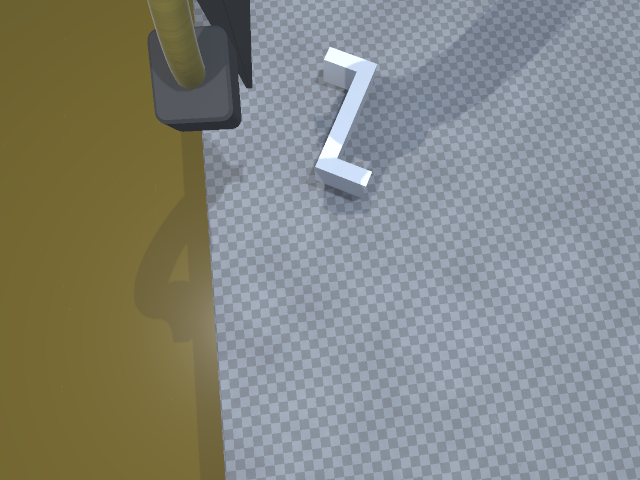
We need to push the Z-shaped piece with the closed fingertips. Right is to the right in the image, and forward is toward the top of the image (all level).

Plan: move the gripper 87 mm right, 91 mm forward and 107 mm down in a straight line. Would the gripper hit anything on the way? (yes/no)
yes
